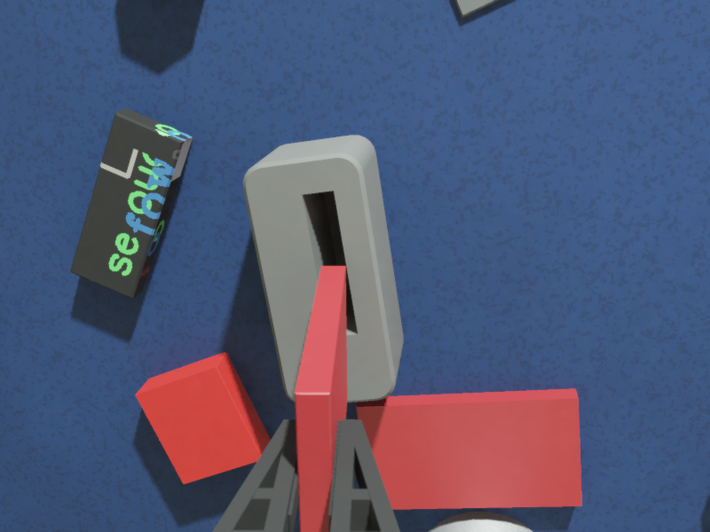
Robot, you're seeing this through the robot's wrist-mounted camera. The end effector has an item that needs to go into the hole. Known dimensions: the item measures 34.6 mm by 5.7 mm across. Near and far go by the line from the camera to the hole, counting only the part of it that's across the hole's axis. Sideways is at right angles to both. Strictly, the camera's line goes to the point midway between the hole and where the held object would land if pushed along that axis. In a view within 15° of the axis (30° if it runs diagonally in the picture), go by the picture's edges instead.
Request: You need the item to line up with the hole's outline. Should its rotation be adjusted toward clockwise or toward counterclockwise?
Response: It should be adjusted toward counterclockwise.
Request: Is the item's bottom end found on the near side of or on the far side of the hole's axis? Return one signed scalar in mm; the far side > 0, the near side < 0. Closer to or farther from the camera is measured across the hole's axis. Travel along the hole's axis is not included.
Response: 13.3
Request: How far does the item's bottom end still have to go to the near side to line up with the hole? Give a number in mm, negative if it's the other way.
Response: 13.3
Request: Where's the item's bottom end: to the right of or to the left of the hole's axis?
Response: right
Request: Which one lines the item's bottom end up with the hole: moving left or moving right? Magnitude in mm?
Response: left, 7.6 mm
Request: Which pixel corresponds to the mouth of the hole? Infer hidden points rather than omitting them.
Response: (330, 266)
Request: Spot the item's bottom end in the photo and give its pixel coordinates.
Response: (334, 333)
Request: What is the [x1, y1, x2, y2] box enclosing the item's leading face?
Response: [321, 265, 347, 397]
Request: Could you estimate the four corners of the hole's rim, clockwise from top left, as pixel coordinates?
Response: (302, 194), (333, 190), (357, 334), (327, 337)
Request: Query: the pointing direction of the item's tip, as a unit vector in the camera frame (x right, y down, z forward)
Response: [0.03, -0.33, 0.94]
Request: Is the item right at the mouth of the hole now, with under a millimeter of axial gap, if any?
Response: no
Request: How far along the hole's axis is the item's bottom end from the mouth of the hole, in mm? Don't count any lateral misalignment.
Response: 5.5 mm
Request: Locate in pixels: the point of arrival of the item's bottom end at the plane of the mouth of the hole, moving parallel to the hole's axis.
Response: (338, 324)
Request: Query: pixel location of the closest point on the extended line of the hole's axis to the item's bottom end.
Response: (326, 273)
